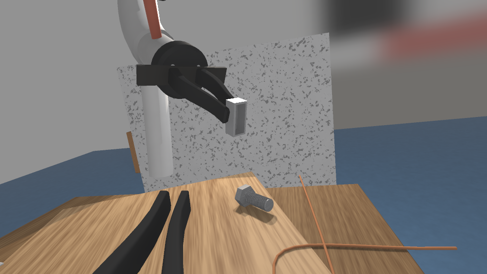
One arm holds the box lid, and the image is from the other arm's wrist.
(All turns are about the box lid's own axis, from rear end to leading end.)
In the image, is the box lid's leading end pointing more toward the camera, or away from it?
toward

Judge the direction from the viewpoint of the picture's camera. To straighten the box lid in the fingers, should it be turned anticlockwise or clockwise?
clockwise

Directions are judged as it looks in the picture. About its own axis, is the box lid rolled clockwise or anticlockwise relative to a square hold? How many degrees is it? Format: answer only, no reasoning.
4° anticlockwise
